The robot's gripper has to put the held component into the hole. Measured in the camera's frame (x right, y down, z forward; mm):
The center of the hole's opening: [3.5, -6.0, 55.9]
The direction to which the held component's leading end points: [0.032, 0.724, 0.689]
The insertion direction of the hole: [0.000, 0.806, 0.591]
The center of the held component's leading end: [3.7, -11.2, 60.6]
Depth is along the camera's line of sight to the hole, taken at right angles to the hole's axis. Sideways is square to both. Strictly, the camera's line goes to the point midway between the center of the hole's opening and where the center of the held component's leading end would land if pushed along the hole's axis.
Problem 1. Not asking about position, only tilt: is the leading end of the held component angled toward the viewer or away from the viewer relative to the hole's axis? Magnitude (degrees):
7° away
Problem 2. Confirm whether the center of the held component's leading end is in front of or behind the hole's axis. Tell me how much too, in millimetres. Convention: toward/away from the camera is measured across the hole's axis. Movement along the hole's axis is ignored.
6.9 mm behind
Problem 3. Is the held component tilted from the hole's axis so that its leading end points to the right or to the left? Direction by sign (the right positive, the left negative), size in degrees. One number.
1
